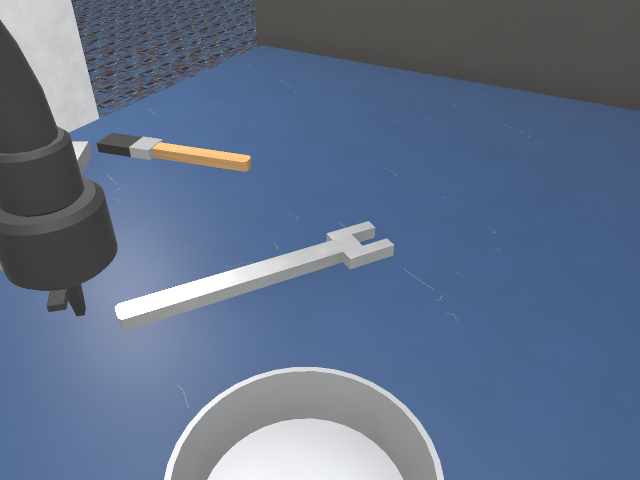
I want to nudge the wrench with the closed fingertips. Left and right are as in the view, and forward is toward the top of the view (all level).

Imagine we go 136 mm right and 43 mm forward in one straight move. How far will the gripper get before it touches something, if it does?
About 25 mm
